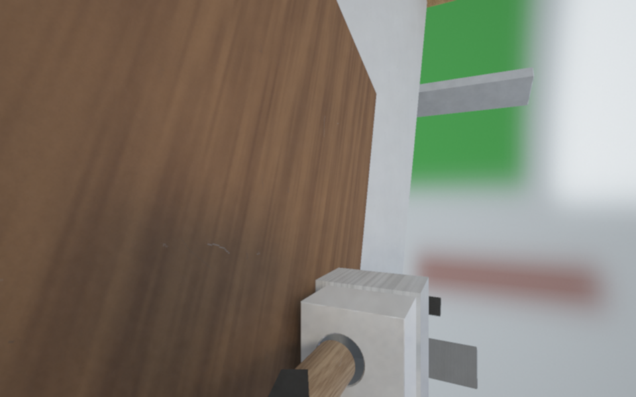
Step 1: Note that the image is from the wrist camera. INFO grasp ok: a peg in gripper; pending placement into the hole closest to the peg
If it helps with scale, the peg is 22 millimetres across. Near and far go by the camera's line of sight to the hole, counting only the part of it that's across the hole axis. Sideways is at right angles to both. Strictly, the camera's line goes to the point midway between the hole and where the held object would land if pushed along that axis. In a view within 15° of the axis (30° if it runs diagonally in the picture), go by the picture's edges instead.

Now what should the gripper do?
It's lined up and straight, so push it straight in.
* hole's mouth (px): (339, 360)
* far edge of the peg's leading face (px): (323, 376)
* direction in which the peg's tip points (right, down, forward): [0.45, -0.02, 0.90]
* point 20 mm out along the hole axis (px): (322, 380)
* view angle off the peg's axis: 36°
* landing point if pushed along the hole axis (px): (336, 359)
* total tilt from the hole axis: 1°
